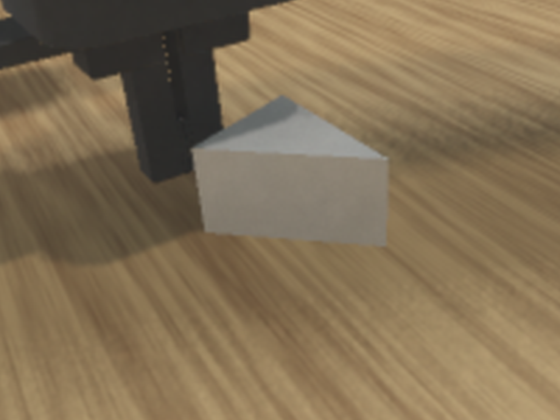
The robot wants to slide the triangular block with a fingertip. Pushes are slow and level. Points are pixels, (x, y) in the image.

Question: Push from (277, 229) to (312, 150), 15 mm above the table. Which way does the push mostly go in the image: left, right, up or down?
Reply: up

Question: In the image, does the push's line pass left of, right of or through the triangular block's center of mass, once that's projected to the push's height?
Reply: Right of it

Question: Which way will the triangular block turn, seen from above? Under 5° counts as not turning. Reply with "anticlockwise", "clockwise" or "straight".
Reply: anticlockwise
